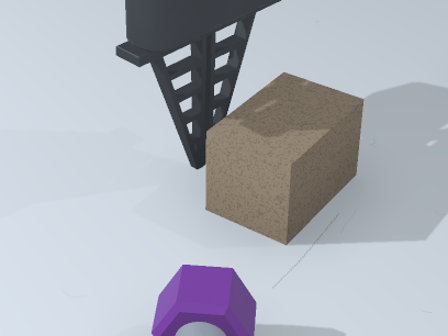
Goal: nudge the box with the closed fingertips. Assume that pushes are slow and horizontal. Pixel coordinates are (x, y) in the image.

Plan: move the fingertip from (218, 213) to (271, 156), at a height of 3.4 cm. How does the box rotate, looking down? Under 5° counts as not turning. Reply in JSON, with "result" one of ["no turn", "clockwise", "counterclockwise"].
{"result": "no turn"}
